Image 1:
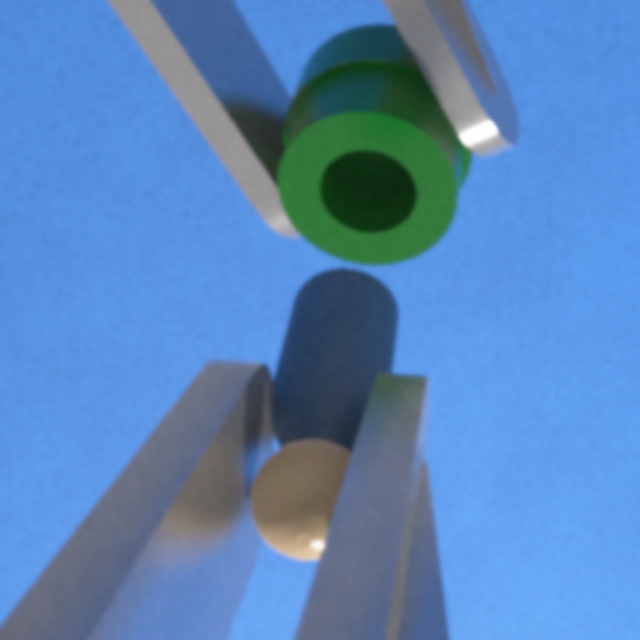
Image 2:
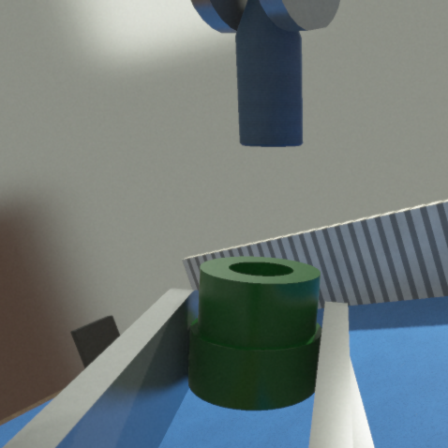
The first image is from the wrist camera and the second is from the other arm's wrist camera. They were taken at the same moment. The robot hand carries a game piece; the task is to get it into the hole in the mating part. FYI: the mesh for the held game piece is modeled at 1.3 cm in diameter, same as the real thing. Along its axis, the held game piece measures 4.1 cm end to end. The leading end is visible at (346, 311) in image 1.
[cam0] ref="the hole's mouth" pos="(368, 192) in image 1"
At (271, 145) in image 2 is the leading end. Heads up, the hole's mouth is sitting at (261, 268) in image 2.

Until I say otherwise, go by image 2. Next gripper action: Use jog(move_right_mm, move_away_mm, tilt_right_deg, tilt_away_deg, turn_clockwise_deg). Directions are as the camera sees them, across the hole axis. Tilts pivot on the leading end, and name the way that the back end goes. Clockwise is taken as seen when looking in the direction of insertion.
jog(-0.5, -1.1, 5, 4, 0)
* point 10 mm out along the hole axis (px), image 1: (359, 231)
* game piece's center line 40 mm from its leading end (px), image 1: (304, 536)
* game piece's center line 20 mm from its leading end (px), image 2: (268, 42)
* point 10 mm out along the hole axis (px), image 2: (264, 222)
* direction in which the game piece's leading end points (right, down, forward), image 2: [-0.01, 0.97, 0.25]
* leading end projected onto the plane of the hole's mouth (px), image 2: (263, 267)
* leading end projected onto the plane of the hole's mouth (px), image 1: (370, 199)
